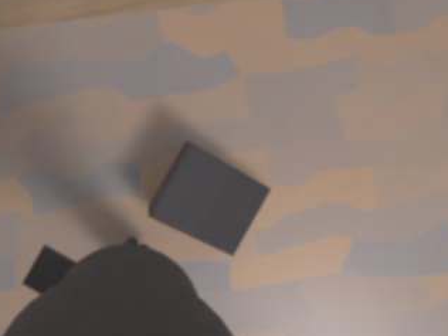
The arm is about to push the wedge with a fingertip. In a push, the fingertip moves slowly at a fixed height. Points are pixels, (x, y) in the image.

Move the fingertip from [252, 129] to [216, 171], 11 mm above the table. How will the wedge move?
It slides along with almost no turn.
